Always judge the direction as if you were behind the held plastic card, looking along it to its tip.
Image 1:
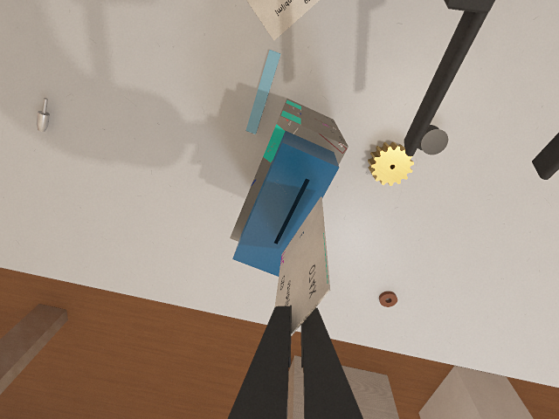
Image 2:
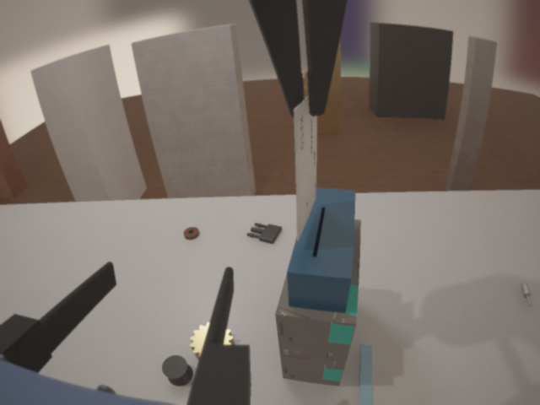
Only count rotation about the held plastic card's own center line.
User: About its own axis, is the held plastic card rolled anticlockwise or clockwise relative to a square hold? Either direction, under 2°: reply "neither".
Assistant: Clockwise

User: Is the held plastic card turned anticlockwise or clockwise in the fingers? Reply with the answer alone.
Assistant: Clockwise
